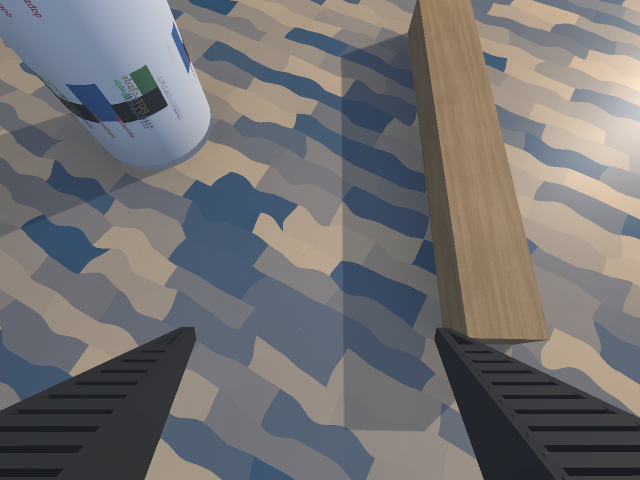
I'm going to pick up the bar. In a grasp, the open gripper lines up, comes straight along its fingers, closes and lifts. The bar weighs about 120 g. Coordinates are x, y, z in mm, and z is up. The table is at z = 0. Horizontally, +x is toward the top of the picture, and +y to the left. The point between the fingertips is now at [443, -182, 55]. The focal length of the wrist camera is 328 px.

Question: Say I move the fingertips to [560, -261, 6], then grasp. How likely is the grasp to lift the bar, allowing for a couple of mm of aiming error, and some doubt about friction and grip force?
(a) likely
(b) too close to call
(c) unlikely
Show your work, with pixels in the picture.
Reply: Open fingertips: [384, 140] and [514, 141]
Their height above the table: 6 mm
Way in: clear.
The fingers overlap it by 31 mm from their tips.
Width at the pads: 33 mm
Once gripped, the pads press on it head-on.
Weight: about 120 g
Center of mass: [458, 142]
The pads can hold that.
Answer: a

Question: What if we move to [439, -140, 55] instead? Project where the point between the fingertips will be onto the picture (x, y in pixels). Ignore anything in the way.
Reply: [184, 347]

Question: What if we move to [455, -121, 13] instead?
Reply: [181, 315]

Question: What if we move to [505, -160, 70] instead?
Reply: [254, 146]

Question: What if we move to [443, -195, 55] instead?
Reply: [356, 333]

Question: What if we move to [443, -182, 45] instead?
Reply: [317, 336]

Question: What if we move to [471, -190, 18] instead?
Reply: [334, 280]

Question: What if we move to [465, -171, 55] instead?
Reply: [285, 268]

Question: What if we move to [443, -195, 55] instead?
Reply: [357, 333]
